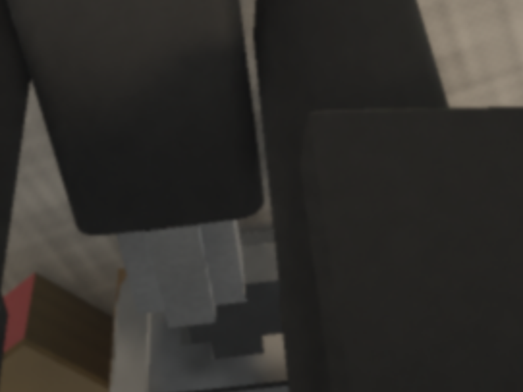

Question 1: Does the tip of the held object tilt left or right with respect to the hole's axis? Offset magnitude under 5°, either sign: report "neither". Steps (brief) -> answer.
Tip at [191, 284]
30 mm back along its center line: [145, 66]
If it were straight, that would be at [146, 66]
The difference has a component of 0.6 px left
At about 11.11 px/mm, that's 0.6 / 11.11 = 0.1 mm
Its tail end leans asin(0.1 / 30) = 0° that way
So: neither
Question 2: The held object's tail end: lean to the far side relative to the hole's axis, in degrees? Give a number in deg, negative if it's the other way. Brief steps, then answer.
Tip at [191, 284]
30 mm back along its center line: [145, 66]
If it were straight, that would be at [146, 66]
The difference has a component of 0.4 px to the far side
At about 6.46 px/mm, that's 0.4 / 6.46 = 0.1 mm
Its tail end leans asin(0.1 / 30) = 0° that way
So: 0
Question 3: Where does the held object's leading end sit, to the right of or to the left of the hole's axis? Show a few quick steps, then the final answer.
Tip at [191, 284], hole at [235, 311]
Gap along the axis ≈ 4.3 mm
Pushed straight in, it lands at [196, 309]
Its miss has a component of 37.2 px left
Scale that way ≈ 8.96 px/mm
Offset = 37.2 / 8.96 = 4.2 mm
So: left
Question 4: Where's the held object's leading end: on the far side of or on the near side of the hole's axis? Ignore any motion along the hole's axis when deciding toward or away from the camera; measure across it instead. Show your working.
Tip at [191, 284], hole at [235, 311]
Gap along the axis ≈ 4.3 mm
Pushed straight in, it lands at [196, 309]
Its miss has a component of 9.8 px to the far side
Scale that way ≈ 7.33 px/mm
Offset = 9.8 / 7.33 = 1.3 mm
So: far side
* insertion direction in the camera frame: [0.11, 0.82, 0.56]
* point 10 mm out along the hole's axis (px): [224, 250]
